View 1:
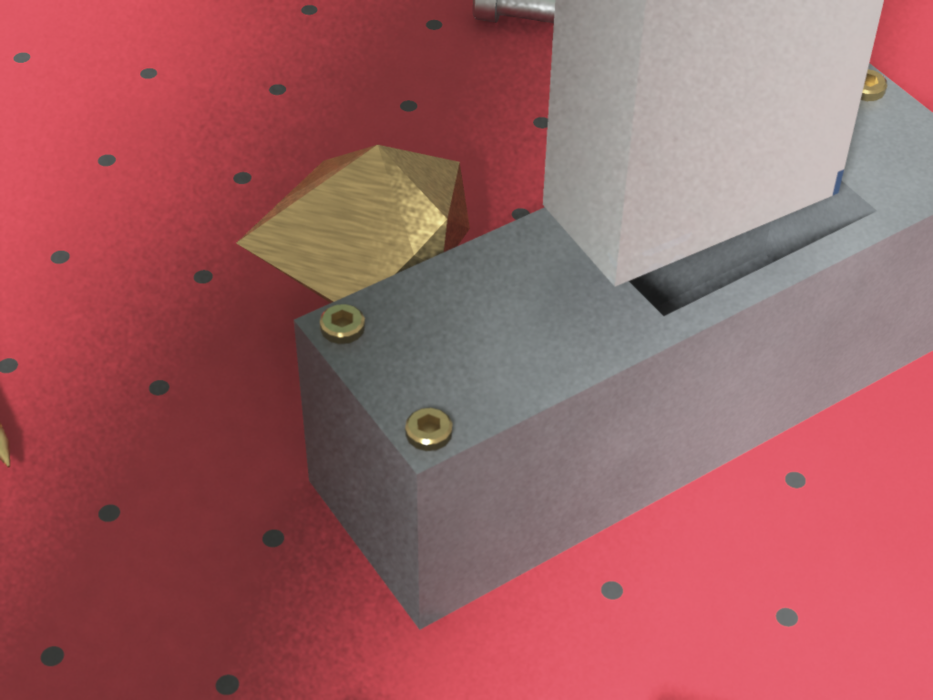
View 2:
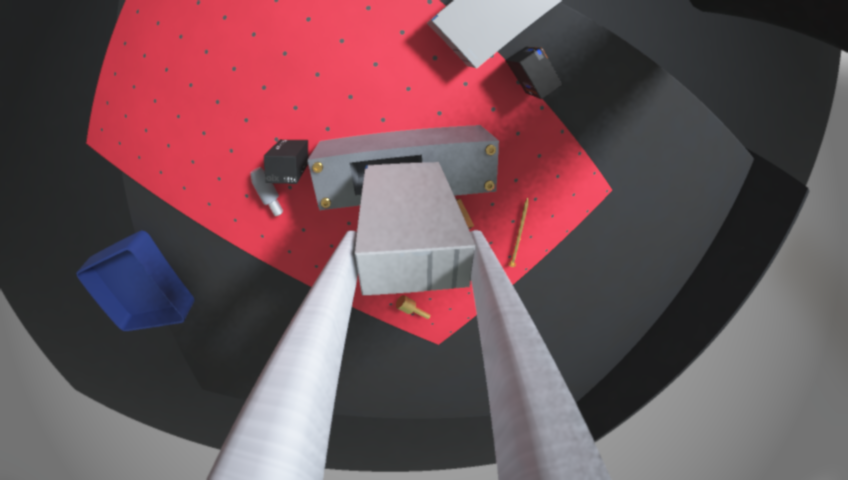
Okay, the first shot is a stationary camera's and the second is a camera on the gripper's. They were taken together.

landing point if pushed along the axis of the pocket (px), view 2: (402, 173)
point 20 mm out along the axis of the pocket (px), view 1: (745, 126)
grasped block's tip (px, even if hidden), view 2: (402, 179)
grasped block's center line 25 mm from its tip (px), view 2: (405, 198)
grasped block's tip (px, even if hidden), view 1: (691, 201)
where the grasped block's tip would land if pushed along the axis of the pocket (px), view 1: (685, 241)
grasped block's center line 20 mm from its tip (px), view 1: (705, 102)
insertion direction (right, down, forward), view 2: [-0.10, -0.55, 0.83]
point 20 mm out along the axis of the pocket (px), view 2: (388, 188)
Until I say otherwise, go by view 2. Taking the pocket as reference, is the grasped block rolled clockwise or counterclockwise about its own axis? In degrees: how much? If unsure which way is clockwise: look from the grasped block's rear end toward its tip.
3 degrees clockwise
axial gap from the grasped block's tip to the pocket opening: 8.8 mm
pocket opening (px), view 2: (387, 175)
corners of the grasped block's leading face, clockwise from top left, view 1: (547, 208), (759, 125), (832, 194), (615, 285)
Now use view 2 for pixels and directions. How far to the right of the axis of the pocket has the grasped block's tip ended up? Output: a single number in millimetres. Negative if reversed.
9.1
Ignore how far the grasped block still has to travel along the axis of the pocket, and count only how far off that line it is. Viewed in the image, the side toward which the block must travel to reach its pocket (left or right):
Left
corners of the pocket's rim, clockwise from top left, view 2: (349, 162), (422, 154), (424, 187), (355, 195)
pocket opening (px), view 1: (729, 220)
